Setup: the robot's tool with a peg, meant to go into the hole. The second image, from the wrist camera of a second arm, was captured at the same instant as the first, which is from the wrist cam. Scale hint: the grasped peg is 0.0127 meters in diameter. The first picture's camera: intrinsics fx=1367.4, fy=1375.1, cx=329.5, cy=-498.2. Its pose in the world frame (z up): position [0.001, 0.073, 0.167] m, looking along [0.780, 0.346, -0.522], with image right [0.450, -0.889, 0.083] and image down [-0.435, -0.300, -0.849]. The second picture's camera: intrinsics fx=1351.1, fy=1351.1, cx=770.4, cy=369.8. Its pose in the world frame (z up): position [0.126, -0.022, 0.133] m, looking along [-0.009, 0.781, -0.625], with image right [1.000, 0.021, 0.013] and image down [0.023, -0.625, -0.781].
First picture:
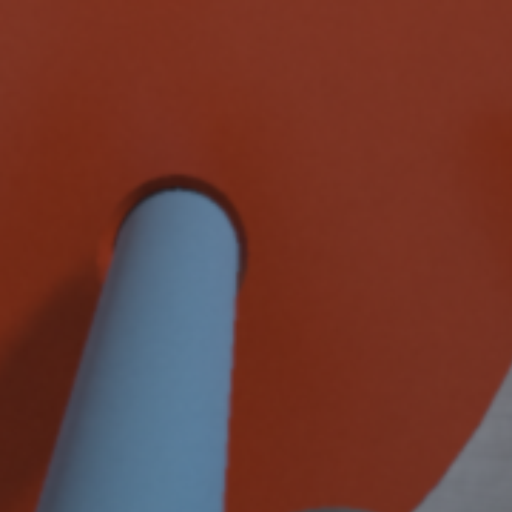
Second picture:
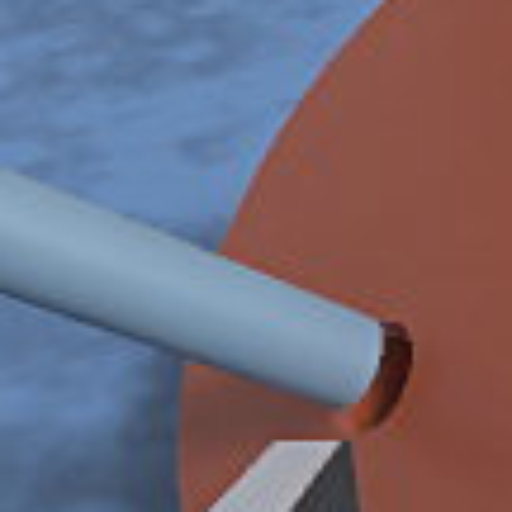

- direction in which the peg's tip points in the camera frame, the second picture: [0.67, 0.33, 0.66]
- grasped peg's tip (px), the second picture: (353, 364)
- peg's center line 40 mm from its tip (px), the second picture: (30, 242)
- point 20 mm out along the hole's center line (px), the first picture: (174, 319)
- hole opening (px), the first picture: (173, 256)
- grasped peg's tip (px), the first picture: (176, 256)
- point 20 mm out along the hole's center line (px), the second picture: (236, 320)
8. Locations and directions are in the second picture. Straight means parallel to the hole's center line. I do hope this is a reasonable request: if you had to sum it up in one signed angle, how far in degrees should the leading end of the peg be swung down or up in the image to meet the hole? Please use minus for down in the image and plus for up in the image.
-2°
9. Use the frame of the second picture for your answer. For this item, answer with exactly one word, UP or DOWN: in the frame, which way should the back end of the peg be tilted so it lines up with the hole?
UP
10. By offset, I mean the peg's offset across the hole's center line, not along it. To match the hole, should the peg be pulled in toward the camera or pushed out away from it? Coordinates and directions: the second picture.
Pushed out
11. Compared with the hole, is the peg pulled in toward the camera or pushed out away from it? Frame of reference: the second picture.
Pulled in
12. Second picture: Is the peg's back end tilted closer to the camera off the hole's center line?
no
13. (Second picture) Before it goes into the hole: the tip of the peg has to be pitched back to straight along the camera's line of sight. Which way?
Away from the lens
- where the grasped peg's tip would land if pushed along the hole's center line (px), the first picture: (176, 246)
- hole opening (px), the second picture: (371, 378)
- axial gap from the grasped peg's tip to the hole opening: 3.6 mm
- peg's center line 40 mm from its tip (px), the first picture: (141, 454)
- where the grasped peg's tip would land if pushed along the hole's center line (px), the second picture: (376, 373)
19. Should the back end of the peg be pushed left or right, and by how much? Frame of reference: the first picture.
Right, 4°
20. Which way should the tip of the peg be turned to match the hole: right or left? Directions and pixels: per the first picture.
Left
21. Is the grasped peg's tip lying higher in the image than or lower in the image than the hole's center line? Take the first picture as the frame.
higher
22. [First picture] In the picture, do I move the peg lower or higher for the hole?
Move it lower in the picture.
